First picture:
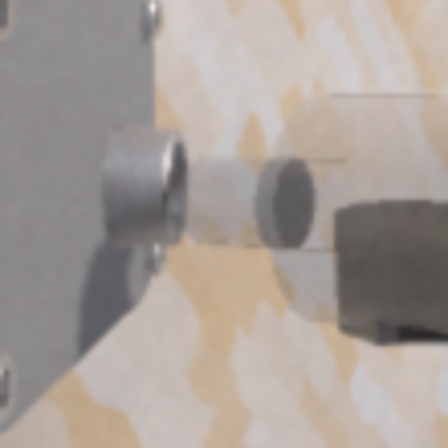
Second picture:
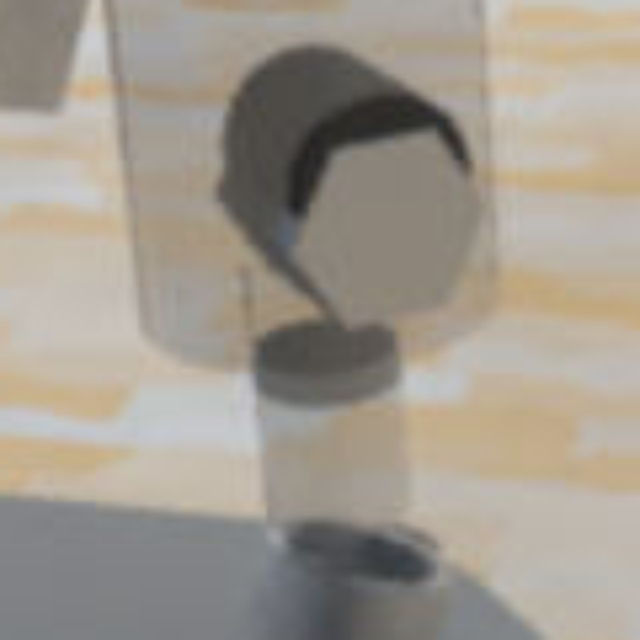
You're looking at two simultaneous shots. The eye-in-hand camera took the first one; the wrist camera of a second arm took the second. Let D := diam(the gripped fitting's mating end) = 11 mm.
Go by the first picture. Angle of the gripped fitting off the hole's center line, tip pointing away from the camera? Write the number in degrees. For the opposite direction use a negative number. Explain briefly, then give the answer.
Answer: If it were straight, the gripped fitting would be seen about 79° from end-on
It's seen about 58° from end-on
Its rear end leans 79 - 58 = 21° towards the camera, so its tip points away from the camera
So: 21
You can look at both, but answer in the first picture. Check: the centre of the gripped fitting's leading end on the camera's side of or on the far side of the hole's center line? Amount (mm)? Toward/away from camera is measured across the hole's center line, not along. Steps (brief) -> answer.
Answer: The first picture: tip at (200, 199), hole at (179, 186)
The second picture: tip at (339, 510), hole at (364, 552)
Let g be the gap along the axis, d the offset away from the first picture's camera, and s the offset downward in the first picture
s ≈ 1.8 mm
In the first picture it looks 2.8 mm out along the axis: 0.98 g + 0.21 d = 2.8
In the second picture it looks -2.7 mm across the axis (right is positive): 0.92 d + 0.39 s = -2.7
Solving: g = 3.6 mm, d = -3.7 mm
So: Camera's side, 3.7 mm
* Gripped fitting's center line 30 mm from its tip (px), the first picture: (420, 208)
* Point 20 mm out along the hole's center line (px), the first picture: (330, 184)
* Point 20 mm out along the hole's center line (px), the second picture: (434, 309)
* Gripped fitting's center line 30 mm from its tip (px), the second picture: (307, 136)
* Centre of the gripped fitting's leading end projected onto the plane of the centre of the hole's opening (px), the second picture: (327, 554)
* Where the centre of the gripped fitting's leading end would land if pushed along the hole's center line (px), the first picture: (173, 200)
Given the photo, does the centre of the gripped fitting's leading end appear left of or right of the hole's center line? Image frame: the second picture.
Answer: Left
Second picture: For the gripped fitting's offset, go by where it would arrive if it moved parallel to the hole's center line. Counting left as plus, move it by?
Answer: -2.7 mm
